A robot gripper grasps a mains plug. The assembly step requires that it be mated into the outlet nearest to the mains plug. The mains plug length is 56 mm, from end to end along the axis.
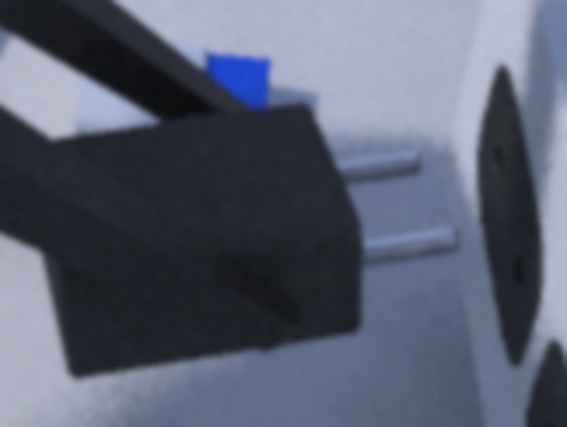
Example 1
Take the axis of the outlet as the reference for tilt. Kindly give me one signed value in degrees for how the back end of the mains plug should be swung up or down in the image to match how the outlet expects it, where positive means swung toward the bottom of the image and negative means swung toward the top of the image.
-7°
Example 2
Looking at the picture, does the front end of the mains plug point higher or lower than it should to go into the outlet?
higher
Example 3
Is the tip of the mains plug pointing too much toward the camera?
No
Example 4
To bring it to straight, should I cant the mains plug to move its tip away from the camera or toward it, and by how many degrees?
Tip toward the camera, 3°
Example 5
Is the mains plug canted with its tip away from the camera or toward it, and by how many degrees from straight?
Tip away from the camera, 3°
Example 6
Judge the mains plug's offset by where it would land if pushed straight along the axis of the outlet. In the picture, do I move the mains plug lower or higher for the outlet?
Move it lower in the picture.
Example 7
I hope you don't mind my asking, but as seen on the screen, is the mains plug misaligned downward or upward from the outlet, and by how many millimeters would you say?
Upward, 2.7 mm
